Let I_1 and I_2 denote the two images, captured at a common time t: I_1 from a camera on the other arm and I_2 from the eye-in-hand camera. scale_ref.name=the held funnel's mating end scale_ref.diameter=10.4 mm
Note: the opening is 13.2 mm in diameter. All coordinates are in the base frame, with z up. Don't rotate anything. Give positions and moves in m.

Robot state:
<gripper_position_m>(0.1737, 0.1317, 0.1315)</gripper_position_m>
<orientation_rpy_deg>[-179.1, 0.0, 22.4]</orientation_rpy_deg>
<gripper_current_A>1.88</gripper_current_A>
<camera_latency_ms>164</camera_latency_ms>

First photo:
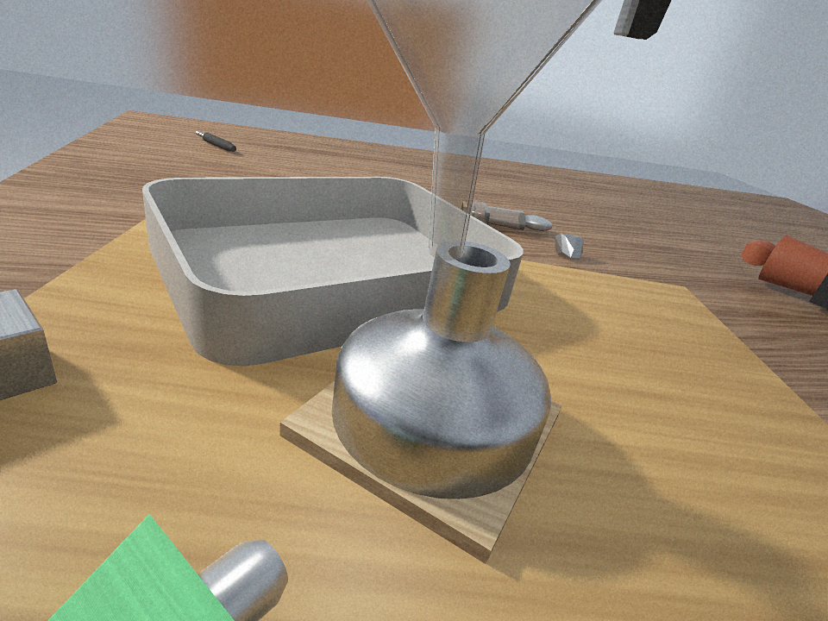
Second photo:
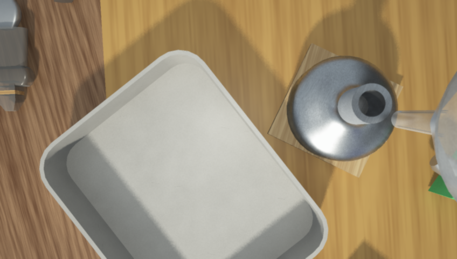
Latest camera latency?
164 ms
